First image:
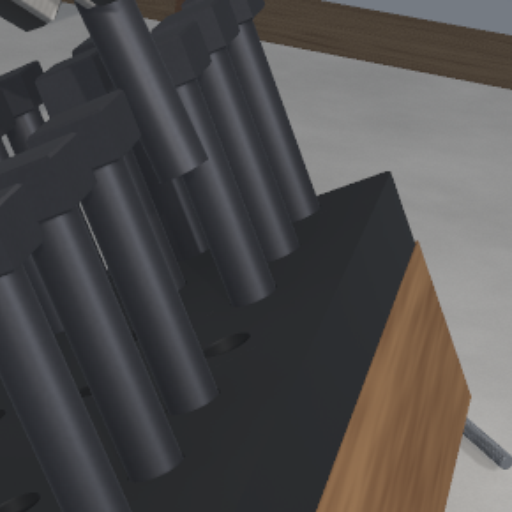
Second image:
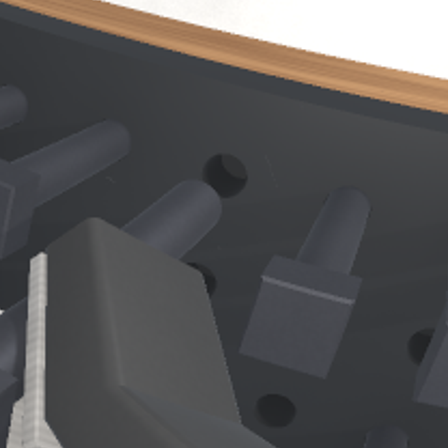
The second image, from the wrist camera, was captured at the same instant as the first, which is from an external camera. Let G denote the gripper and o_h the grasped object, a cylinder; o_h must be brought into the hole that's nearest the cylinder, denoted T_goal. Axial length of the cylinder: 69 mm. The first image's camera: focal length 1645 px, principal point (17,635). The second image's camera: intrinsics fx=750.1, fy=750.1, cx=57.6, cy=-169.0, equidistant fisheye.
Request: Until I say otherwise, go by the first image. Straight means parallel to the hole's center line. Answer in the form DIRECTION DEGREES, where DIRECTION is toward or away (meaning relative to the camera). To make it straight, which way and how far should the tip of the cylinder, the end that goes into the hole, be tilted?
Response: away 5
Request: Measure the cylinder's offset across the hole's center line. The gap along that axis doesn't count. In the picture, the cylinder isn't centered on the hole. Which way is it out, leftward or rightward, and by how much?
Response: Rightward, 4.7 mm
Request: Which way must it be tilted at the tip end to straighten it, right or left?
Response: left
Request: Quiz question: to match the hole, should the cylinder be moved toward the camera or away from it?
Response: Away from it
